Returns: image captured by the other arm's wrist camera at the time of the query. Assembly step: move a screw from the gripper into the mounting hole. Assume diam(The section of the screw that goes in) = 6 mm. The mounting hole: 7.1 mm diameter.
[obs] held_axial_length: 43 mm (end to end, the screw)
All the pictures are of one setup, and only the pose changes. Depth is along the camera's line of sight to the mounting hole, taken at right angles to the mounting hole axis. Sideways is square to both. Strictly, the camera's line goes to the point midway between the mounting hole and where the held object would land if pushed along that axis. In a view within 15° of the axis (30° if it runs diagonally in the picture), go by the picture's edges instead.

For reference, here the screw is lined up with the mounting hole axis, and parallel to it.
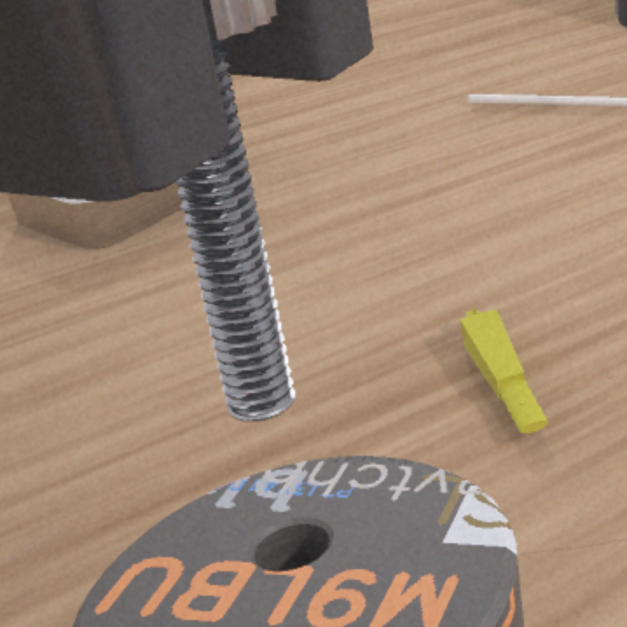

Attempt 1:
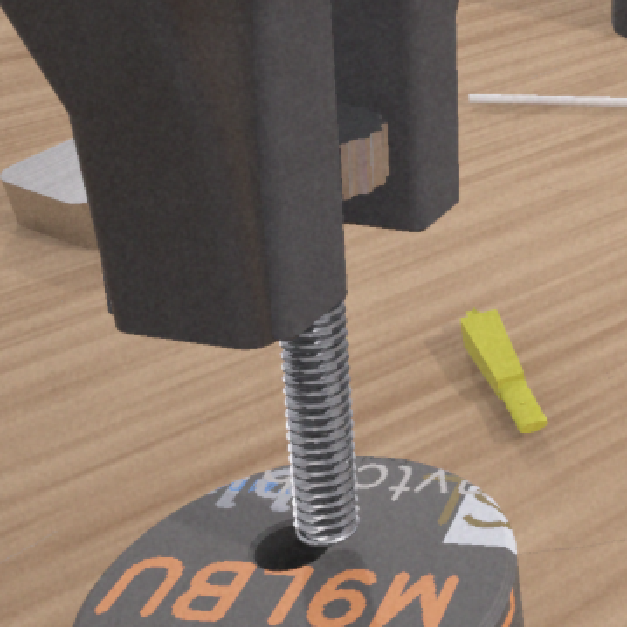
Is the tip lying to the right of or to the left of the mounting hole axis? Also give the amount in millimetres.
right, 3.5 mm
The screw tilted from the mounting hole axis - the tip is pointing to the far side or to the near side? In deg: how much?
near side, 3°
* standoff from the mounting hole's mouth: 2.4 mm

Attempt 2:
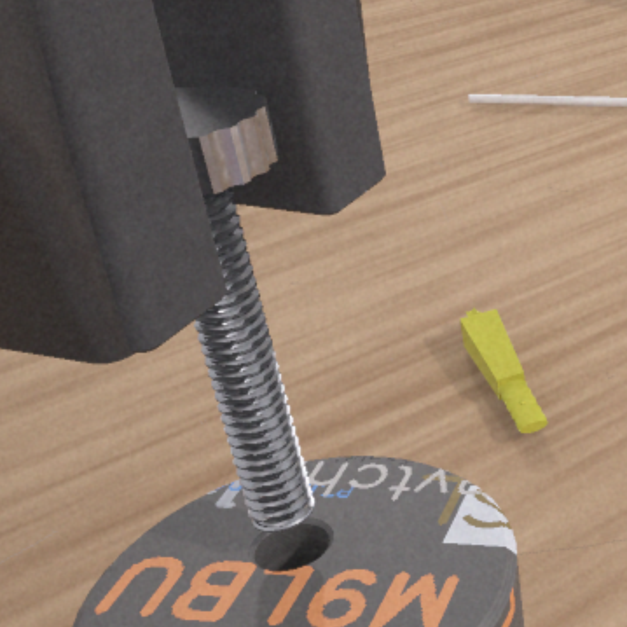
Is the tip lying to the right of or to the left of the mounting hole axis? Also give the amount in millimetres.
left, 0.1 mm
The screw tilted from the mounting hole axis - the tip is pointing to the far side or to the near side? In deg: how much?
near side, 1°
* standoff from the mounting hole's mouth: 4.0 mm

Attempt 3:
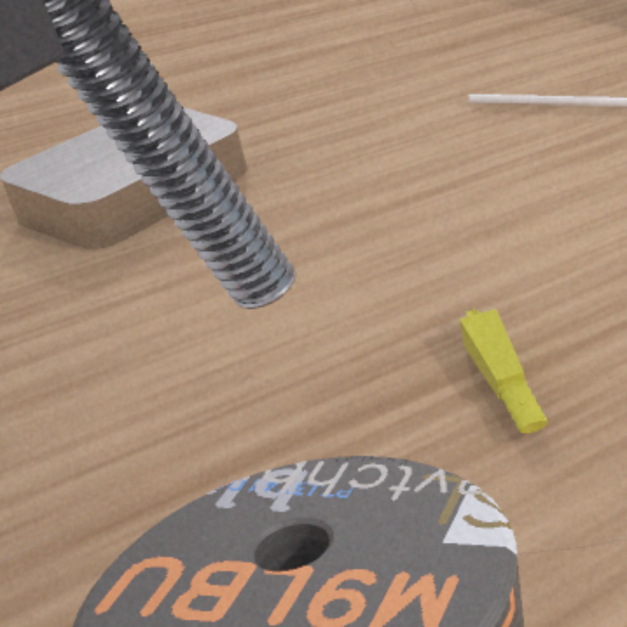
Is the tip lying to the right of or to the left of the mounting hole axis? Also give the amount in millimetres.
right, 2.4 mm
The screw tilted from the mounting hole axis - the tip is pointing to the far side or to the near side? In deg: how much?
far side, 10°
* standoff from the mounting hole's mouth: 28.5 mm

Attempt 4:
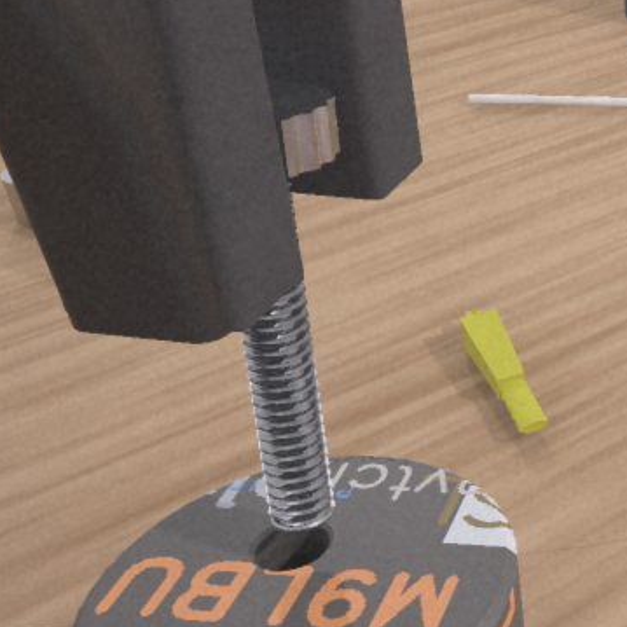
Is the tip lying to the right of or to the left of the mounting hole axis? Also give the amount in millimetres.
right, 1.5 mm
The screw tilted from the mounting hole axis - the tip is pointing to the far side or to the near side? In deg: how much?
near side, 3°
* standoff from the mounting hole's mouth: 4.5 mm

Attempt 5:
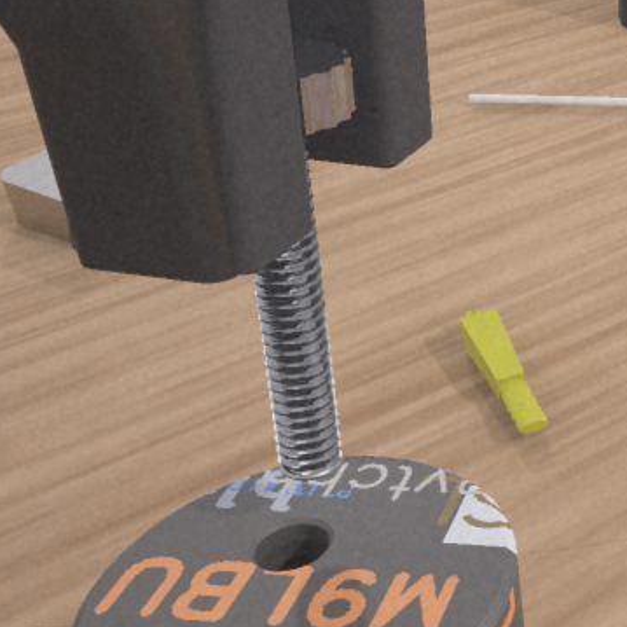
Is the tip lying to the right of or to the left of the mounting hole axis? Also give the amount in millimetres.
right, 3.2 mm
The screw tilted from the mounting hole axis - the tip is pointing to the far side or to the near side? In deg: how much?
near side, 1°
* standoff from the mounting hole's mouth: 7.2 mm

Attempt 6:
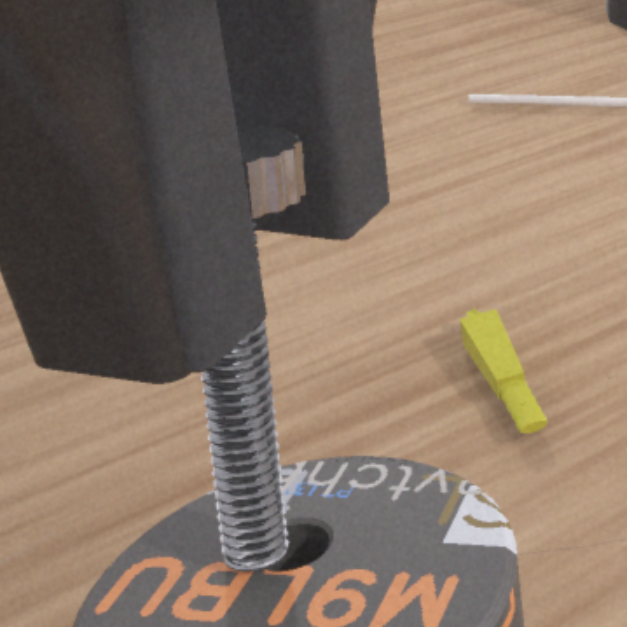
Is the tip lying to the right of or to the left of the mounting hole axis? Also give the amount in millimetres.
left, 3.3 mm
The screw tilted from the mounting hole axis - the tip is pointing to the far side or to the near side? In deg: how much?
near side, 5°
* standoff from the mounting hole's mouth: 0.5 mm

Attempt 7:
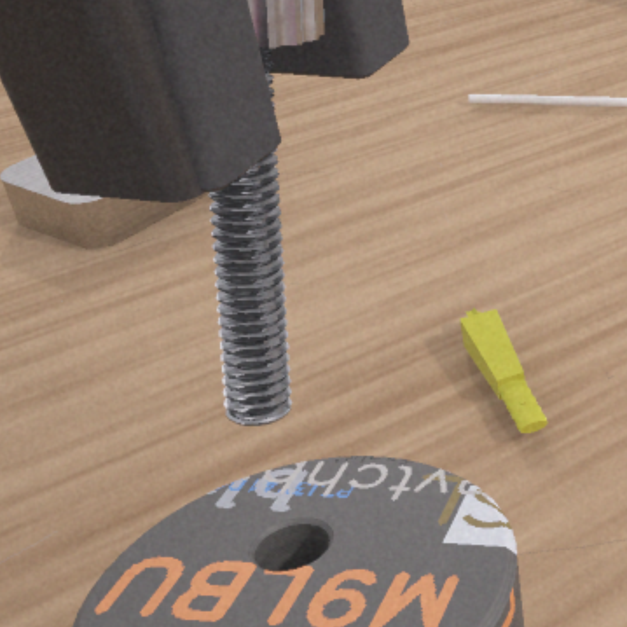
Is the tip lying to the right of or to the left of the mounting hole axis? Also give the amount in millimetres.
left, 0.4 mm
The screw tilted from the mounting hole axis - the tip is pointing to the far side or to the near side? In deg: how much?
near side, 4°
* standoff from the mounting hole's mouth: 14.5 mm
